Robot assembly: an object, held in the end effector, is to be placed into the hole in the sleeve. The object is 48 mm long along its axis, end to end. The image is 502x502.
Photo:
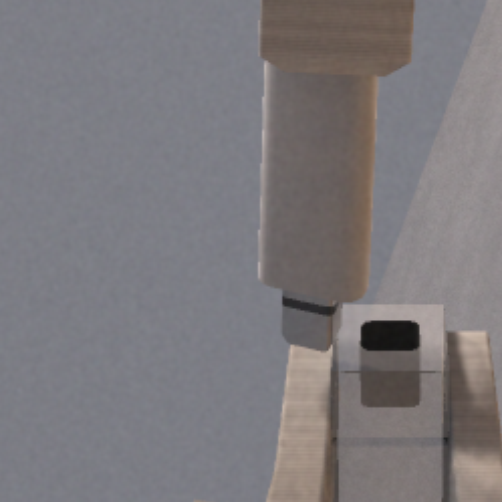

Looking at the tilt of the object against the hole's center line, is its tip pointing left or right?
Left
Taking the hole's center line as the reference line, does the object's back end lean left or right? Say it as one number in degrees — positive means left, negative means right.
-3
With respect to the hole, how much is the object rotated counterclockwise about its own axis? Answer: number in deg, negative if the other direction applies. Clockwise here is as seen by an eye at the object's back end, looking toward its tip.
-15
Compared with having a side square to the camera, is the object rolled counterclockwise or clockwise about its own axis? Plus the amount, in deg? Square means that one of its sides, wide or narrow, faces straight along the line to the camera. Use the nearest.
19° clockwise
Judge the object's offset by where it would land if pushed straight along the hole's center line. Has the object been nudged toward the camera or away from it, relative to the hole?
Toward it
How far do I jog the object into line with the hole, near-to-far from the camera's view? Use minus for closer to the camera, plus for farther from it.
+3.2 mm
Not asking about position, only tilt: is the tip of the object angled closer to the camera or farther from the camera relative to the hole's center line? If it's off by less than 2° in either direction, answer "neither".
neither
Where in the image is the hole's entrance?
[390, 335]
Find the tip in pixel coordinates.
[311, 337]
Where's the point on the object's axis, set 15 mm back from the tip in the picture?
[316, 207]
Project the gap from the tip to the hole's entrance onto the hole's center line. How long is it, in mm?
2.4 mm
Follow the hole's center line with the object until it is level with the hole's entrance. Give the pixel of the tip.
[311, 358]
